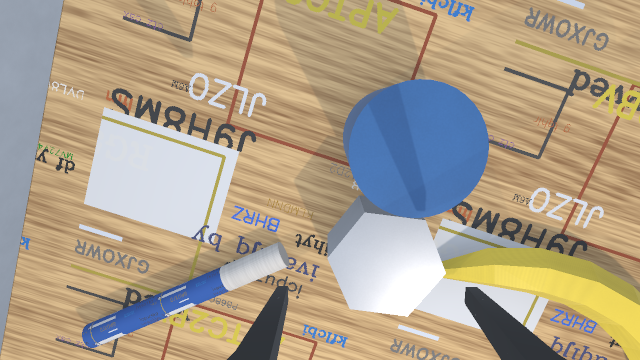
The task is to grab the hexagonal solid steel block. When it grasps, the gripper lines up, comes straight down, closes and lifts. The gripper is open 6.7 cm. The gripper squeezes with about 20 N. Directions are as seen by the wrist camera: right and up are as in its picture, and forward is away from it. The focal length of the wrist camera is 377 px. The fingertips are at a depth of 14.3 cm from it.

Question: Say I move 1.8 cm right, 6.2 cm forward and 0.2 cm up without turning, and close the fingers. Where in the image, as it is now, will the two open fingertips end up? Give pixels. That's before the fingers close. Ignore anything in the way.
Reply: (329, 255) and (453, 256)

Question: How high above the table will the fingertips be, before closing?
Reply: 3.4 cm

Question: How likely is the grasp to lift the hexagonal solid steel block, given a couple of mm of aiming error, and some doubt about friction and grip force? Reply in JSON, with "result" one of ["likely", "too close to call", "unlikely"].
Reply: {"result": "too close to call"}
